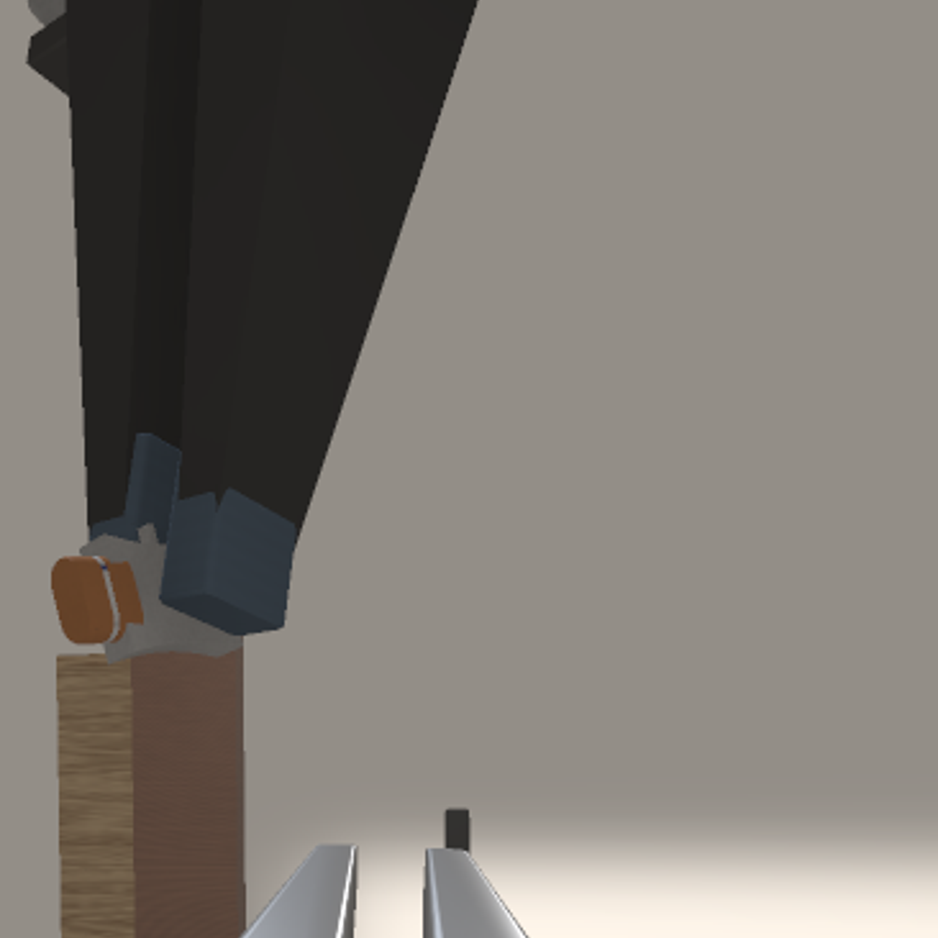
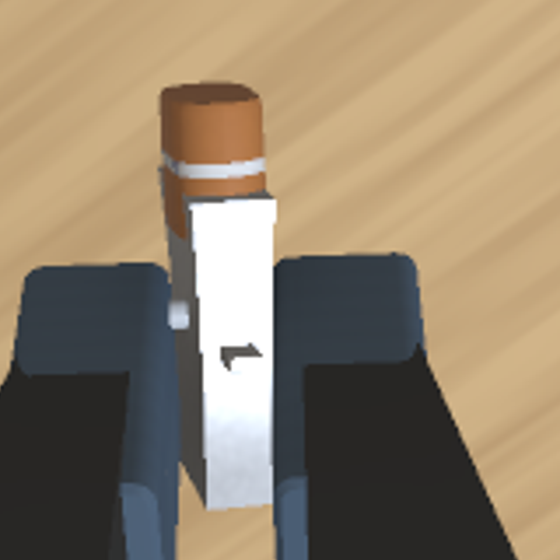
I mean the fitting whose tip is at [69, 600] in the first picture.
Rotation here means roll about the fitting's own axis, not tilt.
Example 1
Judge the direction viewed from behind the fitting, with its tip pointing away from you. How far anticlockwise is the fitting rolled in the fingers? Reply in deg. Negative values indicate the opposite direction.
-11
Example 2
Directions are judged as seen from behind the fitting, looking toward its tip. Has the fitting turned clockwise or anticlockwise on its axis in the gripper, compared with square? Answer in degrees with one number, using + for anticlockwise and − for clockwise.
-11
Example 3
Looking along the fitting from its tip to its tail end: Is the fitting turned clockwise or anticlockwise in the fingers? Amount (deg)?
anticlockwise, 11°
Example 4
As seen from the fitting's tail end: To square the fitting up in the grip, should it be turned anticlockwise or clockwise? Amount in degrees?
anticlockwise, 11°
